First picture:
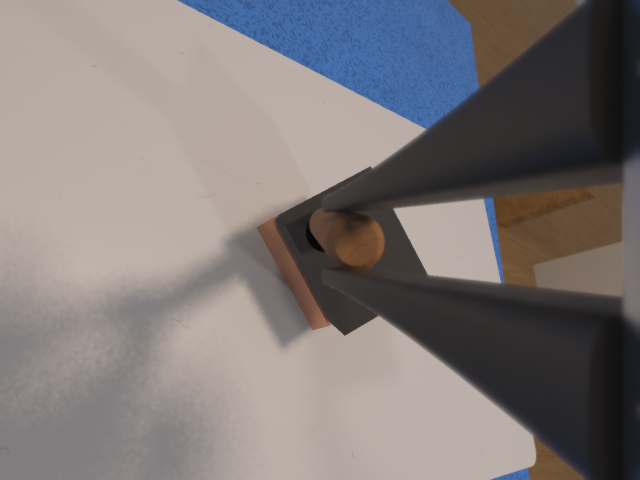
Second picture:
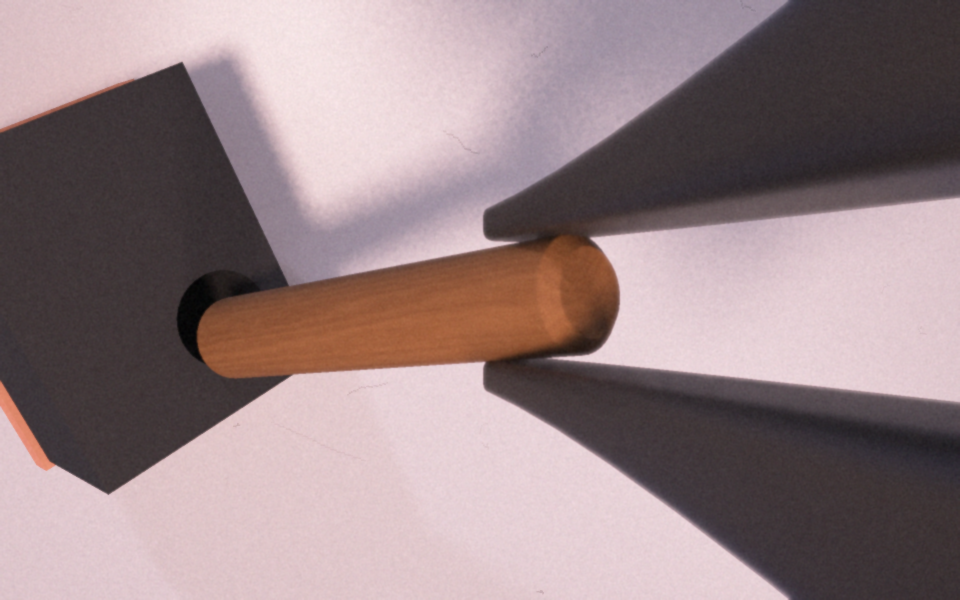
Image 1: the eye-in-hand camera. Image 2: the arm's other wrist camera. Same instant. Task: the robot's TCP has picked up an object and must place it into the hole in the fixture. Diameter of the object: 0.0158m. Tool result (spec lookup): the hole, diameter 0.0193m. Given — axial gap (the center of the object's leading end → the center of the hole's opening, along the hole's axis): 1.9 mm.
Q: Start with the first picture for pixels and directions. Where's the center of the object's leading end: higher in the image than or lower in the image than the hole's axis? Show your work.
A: Leading end at (325, 223), hole at (325, 232)
Gap along the axis ≈ 1.9 mm
Pushed straight in, it lands at (325, 224)
Its miss has a component of 8.0 px up in the image
Scale that way ≈ 2.11 px/mm
Offset = 8.0 / 2.11 = 3.8 mm
Final answer: higher

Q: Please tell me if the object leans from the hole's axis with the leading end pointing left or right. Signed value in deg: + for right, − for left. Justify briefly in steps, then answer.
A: Leading end at (325, 223)
50 mm back along its center line: (338, 231)
If it were straight, that would be at (349, 215)
The difference has a component of 10.8 px left
At about 2.73 px/mm, that's 10.8 / 2.73 = 4.0 mm
Its rear end leans asin(4.0 / 50) = 5° that way, so its leading end points right
Final answer: +5

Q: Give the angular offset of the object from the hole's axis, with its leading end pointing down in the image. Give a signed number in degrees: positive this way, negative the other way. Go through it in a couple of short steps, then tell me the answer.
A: Leading end at (325, 223)
50 mm back along its center line: (338, 231)
If it were straight, that would be at (349, 215)
The difference has a component of 16.1 px down in the image
At about 2.79 px/mm, that's 16.1 / 2.79 = 5.8 mm
Its rear end leans asin(5.8 / 50) = 7° that way, so its leading end points up in the image
Final answer: -7
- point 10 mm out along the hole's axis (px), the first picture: (329, 231)
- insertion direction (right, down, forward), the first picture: [-0.16, 0.02, 0.99]
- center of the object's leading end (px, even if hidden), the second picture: (229, 338)
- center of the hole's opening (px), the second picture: (224, 318)
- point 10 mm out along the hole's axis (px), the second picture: (246, 320)
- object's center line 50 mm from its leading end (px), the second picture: (386, 318)
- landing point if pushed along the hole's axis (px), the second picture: (225, 337)

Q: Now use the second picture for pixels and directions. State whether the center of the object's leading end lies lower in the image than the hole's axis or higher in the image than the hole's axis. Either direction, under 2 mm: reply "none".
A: lower

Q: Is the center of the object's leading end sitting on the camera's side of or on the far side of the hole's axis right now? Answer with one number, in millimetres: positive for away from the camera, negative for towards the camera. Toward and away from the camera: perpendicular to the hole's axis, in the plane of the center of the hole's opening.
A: +0.8
